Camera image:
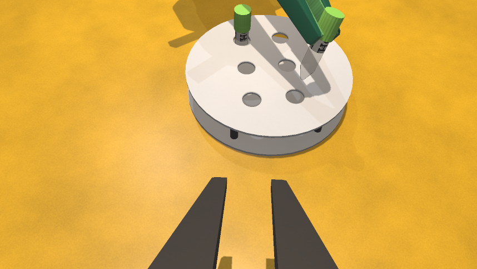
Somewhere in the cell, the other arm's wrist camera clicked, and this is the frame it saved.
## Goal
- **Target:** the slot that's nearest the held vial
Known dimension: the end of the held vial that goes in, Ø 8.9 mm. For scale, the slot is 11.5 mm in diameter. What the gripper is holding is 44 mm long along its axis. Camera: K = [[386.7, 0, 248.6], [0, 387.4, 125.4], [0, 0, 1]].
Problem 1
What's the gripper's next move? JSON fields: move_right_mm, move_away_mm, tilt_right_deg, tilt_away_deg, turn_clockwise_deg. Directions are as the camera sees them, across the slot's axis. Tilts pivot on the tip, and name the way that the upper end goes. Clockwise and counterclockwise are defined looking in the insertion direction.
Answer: {"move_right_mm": -1.9, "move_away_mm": -3.6, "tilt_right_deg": -12, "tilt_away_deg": -14, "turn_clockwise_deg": 0}
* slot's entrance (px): (295, 96)
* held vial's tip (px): (302, 78)
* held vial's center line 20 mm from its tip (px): (315, 50)
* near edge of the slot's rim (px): (293, 103)
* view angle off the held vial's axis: 59°
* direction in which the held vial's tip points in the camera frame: [-0.30, 0.70, 0.65]
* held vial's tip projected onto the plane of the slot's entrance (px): (299, 92)
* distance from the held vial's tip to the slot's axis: 4 mm
